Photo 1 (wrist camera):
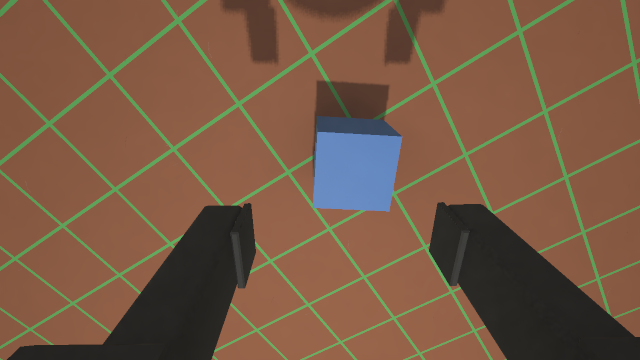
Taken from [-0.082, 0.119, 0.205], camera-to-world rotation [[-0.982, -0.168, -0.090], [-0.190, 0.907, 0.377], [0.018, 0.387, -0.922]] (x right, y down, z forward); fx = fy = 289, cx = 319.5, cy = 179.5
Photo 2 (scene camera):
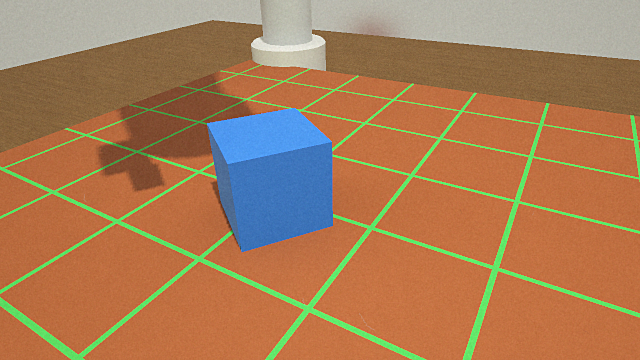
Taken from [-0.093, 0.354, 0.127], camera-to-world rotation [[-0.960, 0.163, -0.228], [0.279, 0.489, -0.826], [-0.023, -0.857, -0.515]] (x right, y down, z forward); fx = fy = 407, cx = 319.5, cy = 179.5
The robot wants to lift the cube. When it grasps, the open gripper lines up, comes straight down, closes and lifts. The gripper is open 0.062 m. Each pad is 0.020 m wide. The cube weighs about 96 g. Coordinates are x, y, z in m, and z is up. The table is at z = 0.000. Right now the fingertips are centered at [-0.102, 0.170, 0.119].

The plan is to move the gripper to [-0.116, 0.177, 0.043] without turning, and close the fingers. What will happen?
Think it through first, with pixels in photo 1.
Open fingertips: [302, 172] and [405, 172]
Their height above the table: 0.043 m
Way in: clear.
The fingers overlap it by 0.005 m from their tips.
Width at the pads: 0.048 m
Once gripped, the pads press on it head-on.
Weight: about 96 g
Center of mass: [350, 160], 0.001 m horizontally from the middle of where it's gripped
The pads can hold that.
Answer: It's held firmly, and lifts cleanly.
